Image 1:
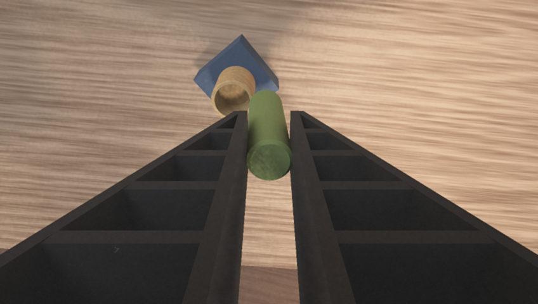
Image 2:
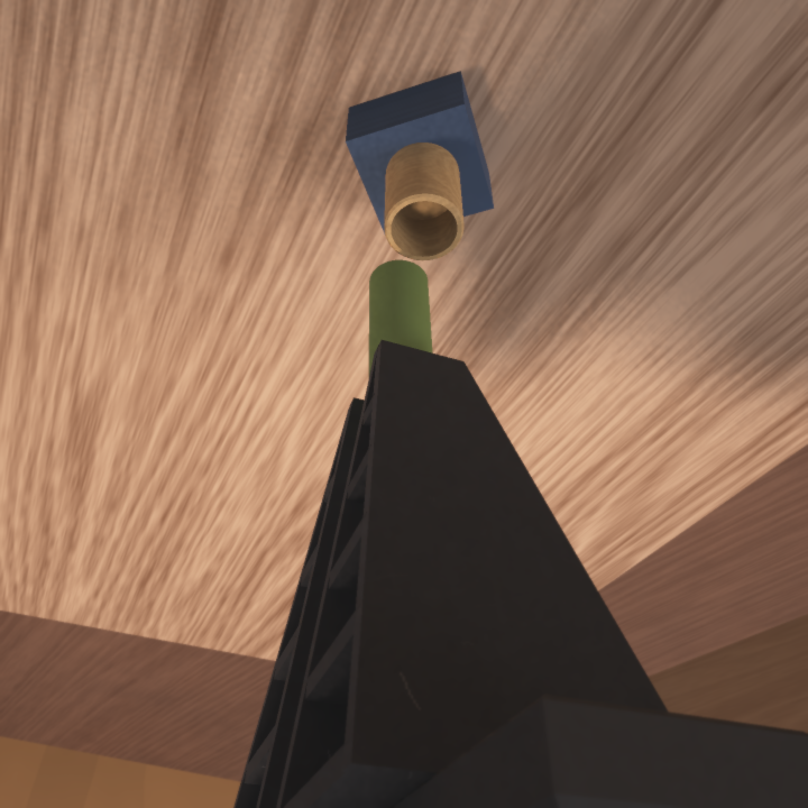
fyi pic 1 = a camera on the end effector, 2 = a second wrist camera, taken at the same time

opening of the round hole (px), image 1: (232, 101)
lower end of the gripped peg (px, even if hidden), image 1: (265, 105)
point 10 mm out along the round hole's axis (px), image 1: (229, 112)
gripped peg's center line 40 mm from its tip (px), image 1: (269, 159)
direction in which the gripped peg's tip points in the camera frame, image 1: [-0.03, -0.45, 0.89]
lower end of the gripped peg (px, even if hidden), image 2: (398, 279)
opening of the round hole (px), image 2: (424, 229)
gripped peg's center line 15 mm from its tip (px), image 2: (400, 335)
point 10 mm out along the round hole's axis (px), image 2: (425, 263)
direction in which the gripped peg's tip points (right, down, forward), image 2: [-0.02, -0.78, 0.63]
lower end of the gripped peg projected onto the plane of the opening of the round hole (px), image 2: (398, 274)
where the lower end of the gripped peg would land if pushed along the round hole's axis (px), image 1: (265, 103)
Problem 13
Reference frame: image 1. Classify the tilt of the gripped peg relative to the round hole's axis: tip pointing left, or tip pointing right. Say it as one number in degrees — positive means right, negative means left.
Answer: -2
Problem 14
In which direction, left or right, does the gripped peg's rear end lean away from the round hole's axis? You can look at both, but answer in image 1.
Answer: right
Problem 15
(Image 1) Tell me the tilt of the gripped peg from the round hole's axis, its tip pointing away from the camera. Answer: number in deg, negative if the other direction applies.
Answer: +3
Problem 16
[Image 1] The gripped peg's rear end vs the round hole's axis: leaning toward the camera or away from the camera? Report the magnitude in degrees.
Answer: toward, 3 degrees
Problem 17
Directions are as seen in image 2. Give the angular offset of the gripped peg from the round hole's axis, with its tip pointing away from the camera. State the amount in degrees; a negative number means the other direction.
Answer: -3
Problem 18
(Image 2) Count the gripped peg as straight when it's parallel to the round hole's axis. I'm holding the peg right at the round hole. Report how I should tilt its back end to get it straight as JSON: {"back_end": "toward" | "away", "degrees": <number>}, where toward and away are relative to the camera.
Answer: {"back_end": "toward", "degrees": 3}
